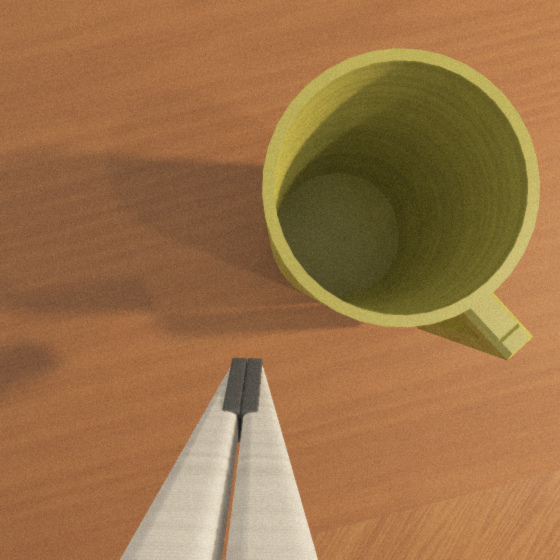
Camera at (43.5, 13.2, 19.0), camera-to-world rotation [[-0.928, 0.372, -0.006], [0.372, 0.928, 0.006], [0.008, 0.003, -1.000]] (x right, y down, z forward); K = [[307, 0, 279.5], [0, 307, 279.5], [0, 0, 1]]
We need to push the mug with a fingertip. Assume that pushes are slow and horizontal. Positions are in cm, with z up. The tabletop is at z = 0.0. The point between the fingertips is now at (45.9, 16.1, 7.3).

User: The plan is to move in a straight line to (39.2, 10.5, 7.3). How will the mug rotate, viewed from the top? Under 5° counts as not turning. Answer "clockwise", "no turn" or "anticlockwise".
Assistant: clockwise

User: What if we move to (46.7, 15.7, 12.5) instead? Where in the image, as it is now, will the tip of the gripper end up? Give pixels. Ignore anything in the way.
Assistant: (180, 446)

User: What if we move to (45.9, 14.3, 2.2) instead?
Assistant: (244, 314)

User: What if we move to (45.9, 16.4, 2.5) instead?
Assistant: (258, 350)

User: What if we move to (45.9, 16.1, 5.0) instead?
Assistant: (252, 357)

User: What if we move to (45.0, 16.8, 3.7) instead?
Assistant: (276, 357)

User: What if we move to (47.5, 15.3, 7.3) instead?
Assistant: (200, 370)
